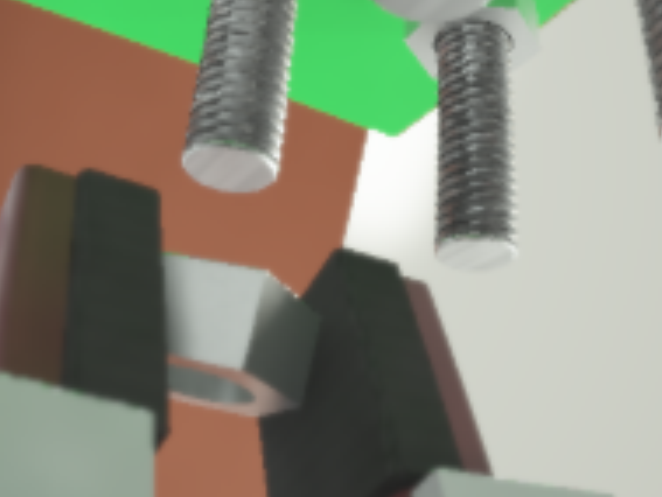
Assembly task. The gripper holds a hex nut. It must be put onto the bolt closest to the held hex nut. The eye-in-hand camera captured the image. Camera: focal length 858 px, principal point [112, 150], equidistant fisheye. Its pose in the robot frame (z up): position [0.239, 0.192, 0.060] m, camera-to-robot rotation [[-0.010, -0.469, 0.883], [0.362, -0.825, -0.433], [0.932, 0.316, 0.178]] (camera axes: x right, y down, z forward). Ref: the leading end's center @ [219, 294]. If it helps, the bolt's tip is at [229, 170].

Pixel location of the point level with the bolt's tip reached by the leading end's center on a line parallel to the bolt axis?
[241, 157]
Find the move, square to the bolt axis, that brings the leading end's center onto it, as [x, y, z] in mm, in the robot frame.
[2.2, -3.1, 0.2]
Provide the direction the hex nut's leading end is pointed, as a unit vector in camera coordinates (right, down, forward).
[0.29, -0.85, 0.45]
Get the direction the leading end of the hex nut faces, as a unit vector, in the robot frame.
[0.79, 0.61, 0.08]
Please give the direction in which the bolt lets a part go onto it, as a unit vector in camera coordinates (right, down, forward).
[0.20, -0.86, 0.47]
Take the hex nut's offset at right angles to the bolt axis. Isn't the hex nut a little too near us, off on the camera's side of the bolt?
Yes
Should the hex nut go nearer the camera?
No
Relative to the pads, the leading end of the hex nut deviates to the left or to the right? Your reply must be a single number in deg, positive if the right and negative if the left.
6
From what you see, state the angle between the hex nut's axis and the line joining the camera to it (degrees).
71°
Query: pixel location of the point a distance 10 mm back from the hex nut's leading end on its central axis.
[195, 382]
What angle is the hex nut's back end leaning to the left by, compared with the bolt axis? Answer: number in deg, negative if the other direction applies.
5
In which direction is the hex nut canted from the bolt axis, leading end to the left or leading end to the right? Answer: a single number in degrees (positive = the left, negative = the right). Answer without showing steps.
-5
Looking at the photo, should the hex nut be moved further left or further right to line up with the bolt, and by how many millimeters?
Further left, 1 mm
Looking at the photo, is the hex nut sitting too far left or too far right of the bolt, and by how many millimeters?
Too far right, 1 mm
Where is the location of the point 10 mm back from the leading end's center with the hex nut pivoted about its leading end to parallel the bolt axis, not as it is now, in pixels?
[204, 384]
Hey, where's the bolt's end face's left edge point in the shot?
[181, 163]
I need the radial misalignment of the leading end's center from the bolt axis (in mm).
4 mm
